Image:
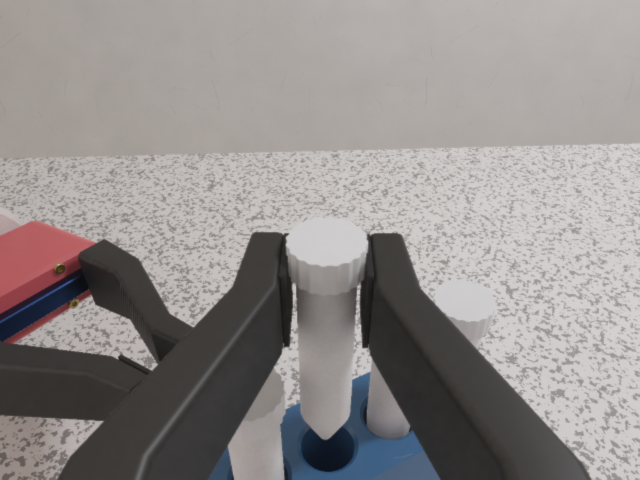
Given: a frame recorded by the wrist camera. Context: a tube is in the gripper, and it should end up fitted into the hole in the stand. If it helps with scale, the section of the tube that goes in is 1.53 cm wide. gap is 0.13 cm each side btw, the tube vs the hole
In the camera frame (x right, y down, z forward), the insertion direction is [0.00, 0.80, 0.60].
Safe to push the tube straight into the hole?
Yes. It's lined up and straight, so slide it straight in.
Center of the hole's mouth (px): (327, 444)
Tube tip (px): (325, 434)
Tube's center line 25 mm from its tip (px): (325, 384)
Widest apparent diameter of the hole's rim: 54 px
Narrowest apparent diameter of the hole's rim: 49 px
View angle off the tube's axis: 33°
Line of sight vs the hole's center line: 32°
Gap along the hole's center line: 5.9 mm
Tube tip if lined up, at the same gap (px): (327, 433)
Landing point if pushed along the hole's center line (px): (325, 444)
